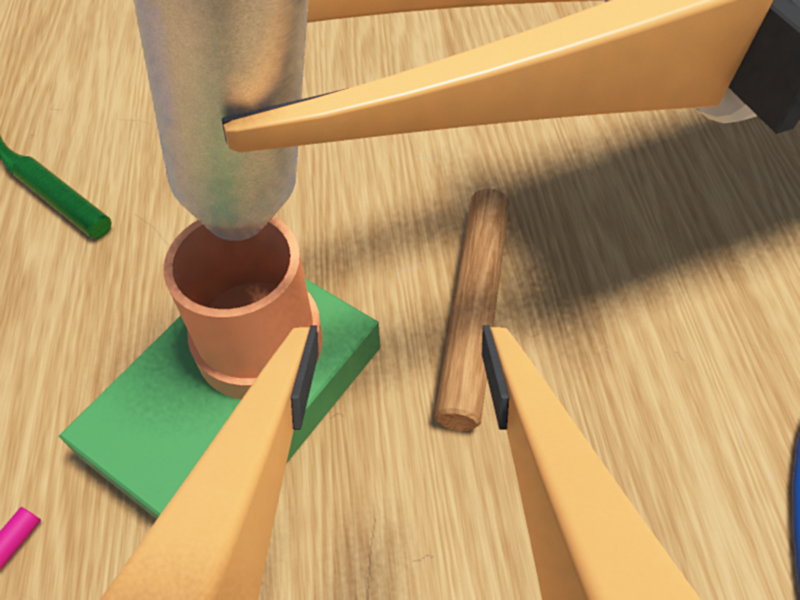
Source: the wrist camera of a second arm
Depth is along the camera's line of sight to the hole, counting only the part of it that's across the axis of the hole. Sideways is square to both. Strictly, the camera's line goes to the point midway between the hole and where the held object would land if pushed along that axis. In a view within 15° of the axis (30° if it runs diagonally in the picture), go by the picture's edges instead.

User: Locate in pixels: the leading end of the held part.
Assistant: (235, 214)

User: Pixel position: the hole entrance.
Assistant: (231, 260)

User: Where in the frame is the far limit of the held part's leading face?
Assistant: (227, 188)

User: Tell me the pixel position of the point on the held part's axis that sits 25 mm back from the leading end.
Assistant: (231, 152)

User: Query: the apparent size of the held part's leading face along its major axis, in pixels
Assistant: 64

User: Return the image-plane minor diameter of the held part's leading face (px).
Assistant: 52

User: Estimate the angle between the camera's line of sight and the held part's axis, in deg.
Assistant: 34

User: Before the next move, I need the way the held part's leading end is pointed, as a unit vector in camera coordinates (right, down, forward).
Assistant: [-0.17, 0.46, 0.87]

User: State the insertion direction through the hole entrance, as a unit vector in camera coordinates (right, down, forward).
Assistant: [0.01, 0.55, 0.83]

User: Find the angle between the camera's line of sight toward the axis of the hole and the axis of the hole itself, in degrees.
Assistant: 39

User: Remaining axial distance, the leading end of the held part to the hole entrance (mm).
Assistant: 10.9 mm

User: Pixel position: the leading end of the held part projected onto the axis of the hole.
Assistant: (223, 234)

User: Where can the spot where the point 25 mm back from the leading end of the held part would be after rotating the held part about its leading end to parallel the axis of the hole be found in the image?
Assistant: (213, 142)

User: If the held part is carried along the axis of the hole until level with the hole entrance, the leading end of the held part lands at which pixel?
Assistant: (243, 240)

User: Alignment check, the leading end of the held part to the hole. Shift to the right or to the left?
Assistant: Left

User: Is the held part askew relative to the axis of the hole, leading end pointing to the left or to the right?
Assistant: Left

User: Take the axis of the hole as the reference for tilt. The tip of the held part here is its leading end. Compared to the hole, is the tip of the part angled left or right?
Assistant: Left.

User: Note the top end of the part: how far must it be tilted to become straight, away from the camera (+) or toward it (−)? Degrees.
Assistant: 9°

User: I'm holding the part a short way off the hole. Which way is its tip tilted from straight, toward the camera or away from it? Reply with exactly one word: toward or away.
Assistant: away

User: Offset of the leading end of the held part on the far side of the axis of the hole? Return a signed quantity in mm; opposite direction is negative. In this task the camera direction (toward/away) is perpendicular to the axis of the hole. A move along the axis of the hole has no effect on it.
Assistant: 5.5
